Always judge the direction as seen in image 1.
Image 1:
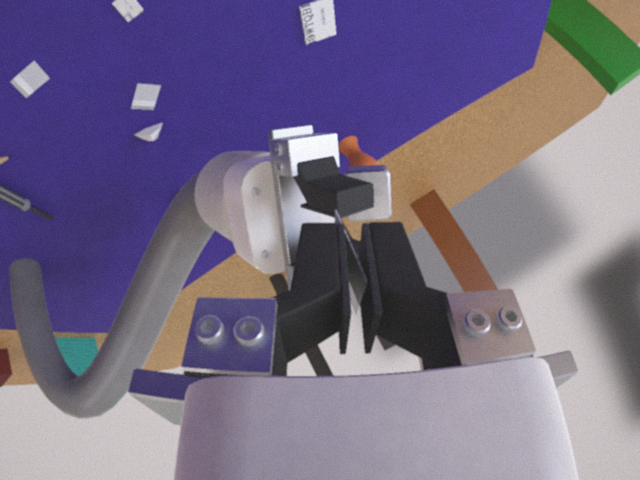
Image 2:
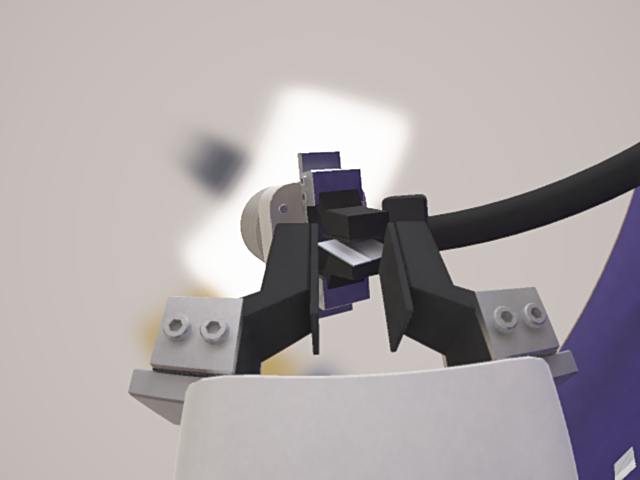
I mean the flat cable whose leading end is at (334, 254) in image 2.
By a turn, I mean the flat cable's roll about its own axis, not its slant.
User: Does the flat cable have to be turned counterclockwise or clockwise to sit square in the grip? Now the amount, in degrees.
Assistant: clockwise, 18.2°
